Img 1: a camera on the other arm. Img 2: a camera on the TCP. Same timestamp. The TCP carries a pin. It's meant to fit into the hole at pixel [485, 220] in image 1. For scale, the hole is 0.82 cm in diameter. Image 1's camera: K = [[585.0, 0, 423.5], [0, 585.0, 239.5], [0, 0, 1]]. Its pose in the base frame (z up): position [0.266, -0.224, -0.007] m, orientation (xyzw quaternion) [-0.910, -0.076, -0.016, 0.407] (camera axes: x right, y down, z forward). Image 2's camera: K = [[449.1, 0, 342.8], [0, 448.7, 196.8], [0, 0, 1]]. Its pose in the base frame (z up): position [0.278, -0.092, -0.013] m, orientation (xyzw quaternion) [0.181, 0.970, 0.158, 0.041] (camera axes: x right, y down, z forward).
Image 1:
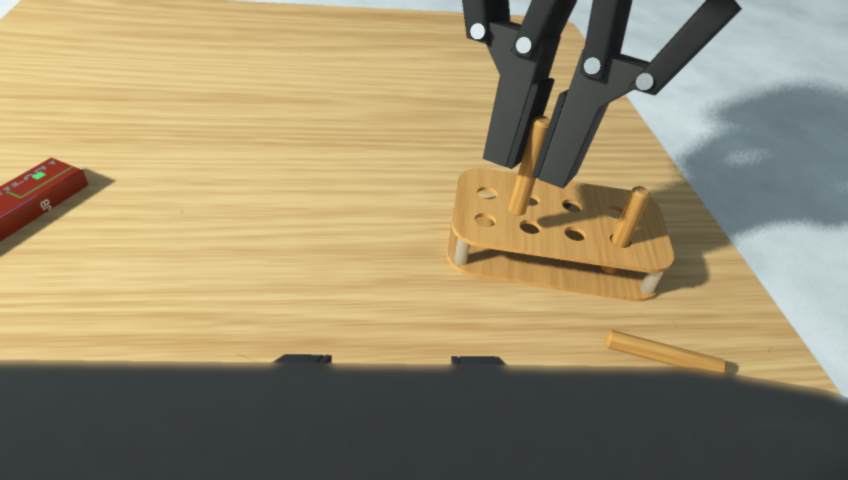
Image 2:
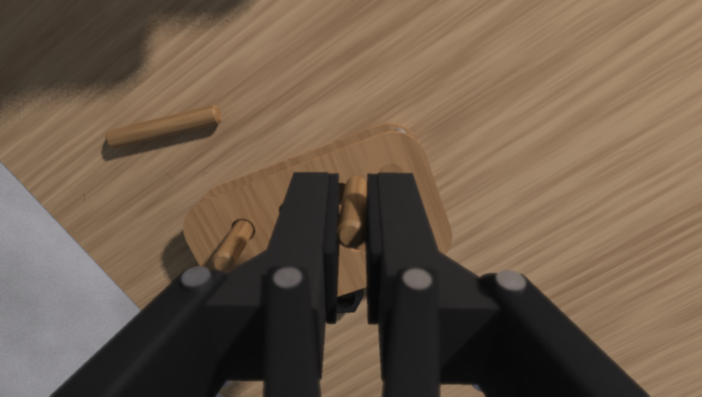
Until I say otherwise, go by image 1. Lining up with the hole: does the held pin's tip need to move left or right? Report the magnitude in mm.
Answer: 11 mm left
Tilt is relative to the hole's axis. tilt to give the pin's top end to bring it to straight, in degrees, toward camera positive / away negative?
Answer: -2°
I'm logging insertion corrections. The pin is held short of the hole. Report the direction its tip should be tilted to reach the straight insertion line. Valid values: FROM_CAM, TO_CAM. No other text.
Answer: TO_CAM
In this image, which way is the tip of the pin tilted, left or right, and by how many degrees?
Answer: Left, 2 degrees
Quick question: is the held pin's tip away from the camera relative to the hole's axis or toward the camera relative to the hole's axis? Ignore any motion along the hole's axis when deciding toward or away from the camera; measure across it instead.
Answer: Toward
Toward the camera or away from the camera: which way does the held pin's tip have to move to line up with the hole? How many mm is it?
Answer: 2 mm away
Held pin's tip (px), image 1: (516, 211)
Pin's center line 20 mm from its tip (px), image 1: (529, 167)
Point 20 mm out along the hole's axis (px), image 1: (494, 177)
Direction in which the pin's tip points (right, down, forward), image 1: [-0.11, 0.71, 0.70]
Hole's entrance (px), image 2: (391, 176)
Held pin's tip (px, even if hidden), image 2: (356, 185)
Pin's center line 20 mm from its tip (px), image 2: (354, 207)
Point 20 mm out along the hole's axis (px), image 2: (396, 196)
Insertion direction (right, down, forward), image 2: [0.02, -0.32, 0.95]
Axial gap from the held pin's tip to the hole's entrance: 9 mm
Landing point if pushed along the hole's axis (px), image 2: (356, 177)
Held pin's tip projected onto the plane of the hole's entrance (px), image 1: (511, 230)
